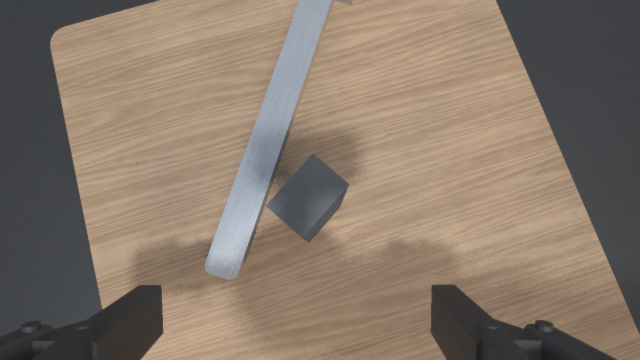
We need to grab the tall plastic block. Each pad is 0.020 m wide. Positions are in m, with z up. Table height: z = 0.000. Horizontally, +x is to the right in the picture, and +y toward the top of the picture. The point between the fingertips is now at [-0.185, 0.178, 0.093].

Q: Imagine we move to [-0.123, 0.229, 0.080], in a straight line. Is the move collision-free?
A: No.
